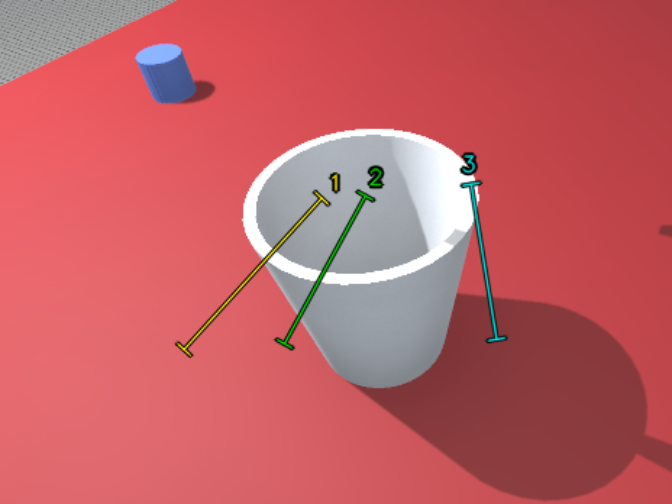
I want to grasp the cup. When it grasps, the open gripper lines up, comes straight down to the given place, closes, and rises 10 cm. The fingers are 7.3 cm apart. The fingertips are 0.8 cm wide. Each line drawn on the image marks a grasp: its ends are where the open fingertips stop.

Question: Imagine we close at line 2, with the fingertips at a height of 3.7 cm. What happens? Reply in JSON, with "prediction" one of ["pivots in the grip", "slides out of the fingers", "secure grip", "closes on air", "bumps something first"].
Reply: {"prediction": "secure grip"}
